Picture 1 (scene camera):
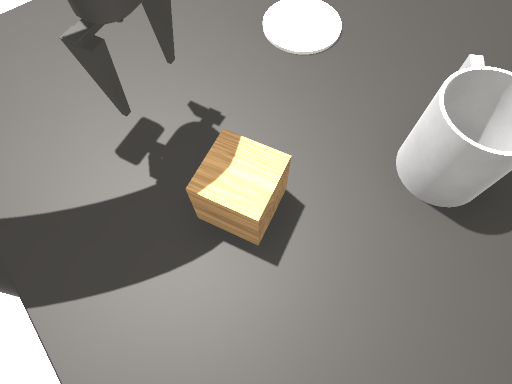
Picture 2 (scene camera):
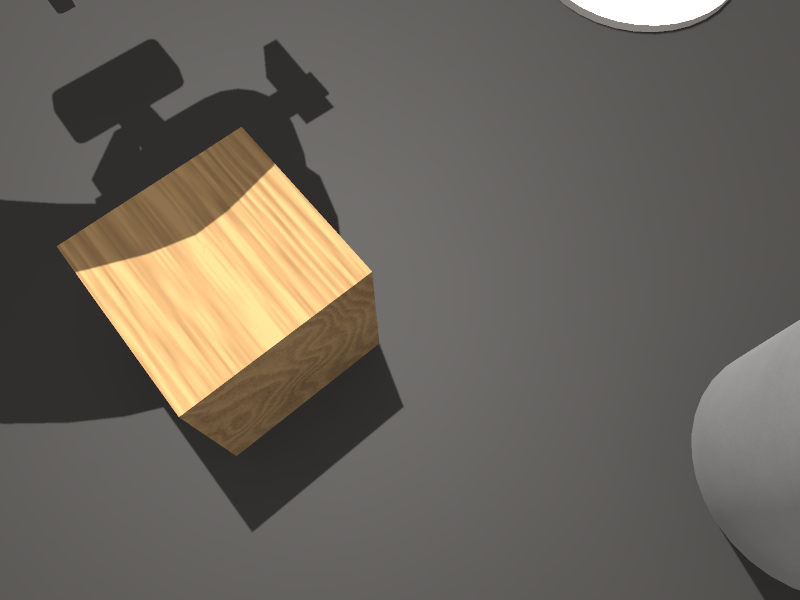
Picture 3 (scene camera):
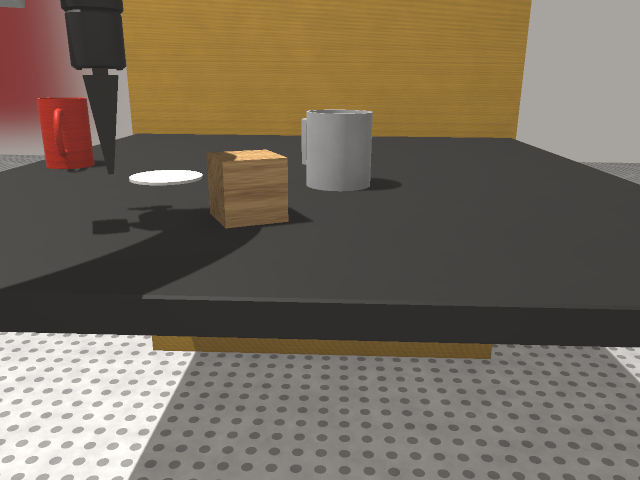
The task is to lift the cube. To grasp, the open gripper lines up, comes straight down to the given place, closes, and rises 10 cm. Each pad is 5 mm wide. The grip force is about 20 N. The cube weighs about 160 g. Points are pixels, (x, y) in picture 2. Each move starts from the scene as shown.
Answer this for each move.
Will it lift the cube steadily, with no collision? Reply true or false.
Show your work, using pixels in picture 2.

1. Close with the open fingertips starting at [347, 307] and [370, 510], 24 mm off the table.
Way in: a finger hits the cube at [329, 256].
Answer: false

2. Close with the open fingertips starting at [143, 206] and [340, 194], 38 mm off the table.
Way in: clear.
The fingers overlap it by 27 mm from their tips.
They meet a corner or a slope.
That's too steep for friction to hold.
Answer: false
